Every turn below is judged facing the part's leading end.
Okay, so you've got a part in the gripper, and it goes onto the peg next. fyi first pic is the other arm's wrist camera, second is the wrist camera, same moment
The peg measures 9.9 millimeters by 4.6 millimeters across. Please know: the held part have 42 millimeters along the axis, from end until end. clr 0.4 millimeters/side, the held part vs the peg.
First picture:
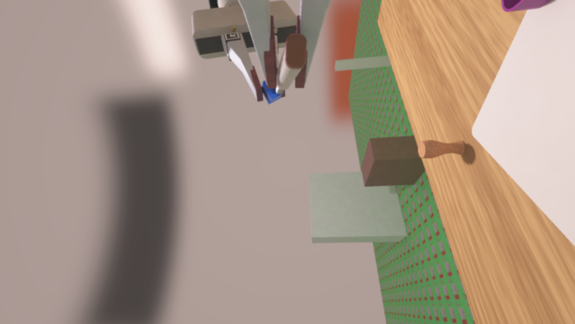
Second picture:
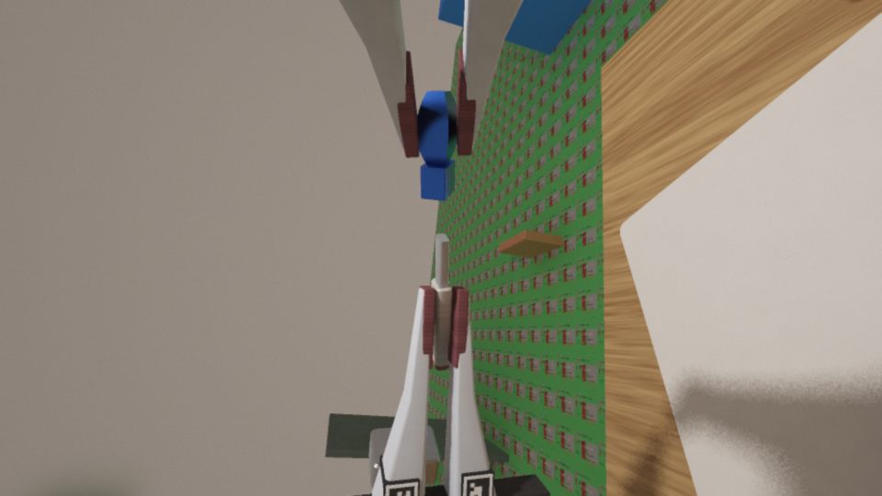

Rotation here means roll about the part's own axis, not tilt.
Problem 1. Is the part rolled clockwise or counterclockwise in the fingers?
counterclockwise
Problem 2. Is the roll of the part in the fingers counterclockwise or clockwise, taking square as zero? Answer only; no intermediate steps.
counterclockwise
